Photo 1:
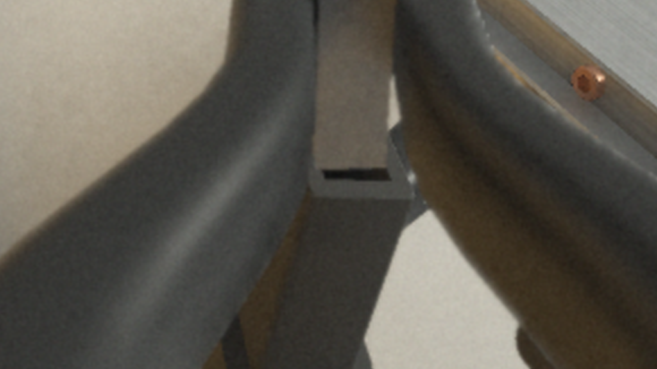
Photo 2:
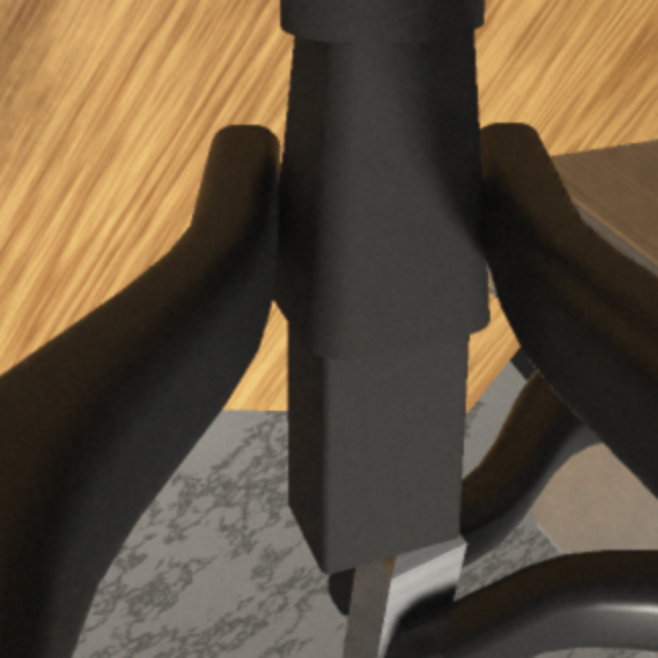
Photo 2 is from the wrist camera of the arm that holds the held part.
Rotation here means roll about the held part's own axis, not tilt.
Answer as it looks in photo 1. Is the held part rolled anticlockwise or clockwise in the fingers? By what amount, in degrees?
Clockwise, 21°
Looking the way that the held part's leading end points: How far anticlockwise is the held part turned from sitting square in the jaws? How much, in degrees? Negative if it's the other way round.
+21
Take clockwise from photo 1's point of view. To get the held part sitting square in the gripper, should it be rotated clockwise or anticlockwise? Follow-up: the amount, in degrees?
Anticlockwise, 21°
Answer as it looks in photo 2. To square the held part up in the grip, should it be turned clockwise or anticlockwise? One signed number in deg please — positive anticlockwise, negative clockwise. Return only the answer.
-21
